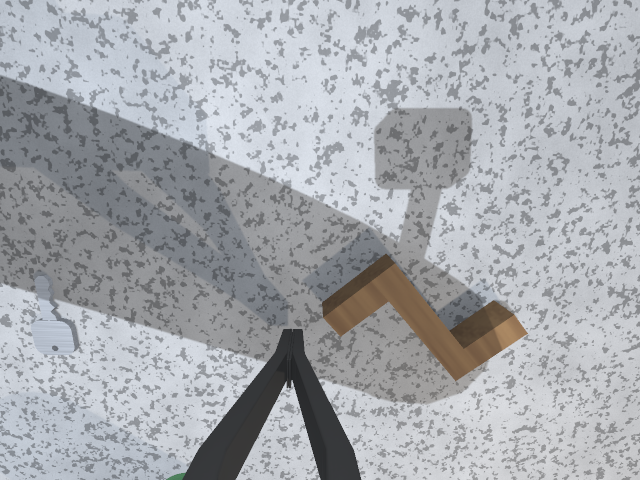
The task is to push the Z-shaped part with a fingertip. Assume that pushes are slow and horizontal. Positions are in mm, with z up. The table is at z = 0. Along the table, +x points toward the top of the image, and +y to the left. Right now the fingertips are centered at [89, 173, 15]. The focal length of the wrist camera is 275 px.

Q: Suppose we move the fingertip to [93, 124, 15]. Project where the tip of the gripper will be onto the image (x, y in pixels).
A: [373, 335]

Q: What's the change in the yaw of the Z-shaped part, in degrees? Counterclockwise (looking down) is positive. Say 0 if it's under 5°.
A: 0

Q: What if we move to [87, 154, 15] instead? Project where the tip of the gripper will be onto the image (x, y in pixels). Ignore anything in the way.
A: [323, 345]

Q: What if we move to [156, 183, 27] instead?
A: [268, 239]

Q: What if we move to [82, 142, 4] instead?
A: [341, 341]

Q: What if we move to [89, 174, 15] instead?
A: [290, 341]
